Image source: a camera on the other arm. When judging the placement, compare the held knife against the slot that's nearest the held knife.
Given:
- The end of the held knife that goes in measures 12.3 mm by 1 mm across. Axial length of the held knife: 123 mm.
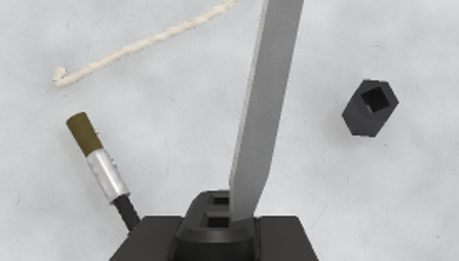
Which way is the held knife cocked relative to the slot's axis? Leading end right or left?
Left
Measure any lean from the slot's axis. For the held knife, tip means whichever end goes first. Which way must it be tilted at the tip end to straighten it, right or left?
right
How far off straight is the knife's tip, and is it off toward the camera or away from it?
5°, away from the camera
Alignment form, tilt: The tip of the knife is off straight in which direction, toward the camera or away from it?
The tip is off straight by 5° away from the camera.
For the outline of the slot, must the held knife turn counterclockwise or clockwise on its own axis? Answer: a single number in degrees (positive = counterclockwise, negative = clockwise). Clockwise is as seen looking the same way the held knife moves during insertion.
32
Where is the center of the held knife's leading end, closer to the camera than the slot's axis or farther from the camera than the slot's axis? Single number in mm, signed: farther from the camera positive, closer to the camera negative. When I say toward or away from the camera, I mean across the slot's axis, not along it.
-2.1
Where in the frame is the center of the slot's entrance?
(217, 219)
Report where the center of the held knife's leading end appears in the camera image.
(241, 219)
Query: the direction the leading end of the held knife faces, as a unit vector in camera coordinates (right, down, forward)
[-0.19, 0.97, 0.15]
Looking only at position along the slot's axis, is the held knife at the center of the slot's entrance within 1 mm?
Yes
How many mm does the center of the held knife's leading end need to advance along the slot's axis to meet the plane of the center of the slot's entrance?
0.3 mm
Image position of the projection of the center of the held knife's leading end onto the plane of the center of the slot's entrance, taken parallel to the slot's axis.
(241, 220)
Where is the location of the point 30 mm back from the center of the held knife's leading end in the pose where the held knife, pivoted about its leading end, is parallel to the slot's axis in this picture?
(241, 55)
